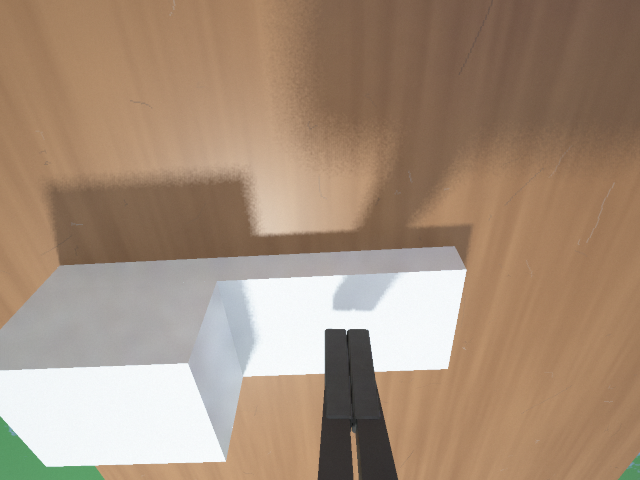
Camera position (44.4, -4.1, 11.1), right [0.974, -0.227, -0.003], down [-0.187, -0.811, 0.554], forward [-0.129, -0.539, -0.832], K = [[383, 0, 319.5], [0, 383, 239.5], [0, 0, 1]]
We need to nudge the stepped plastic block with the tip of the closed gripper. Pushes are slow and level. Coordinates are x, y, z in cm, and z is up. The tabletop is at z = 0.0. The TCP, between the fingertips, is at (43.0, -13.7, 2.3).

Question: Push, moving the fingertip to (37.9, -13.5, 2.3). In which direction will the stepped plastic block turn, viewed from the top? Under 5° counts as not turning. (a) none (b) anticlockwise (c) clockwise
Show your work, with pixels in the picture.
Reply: The push goes from (346, 336) to (199, 354).
In the picture, it goes mostly left.
The center of mass is at (198, 346). Projected to the push's height, it's at (195, 355).
The push's line passes through the center of mass.
Pushing left, through the center of mass, slides it with almost no turn.
Answer: a
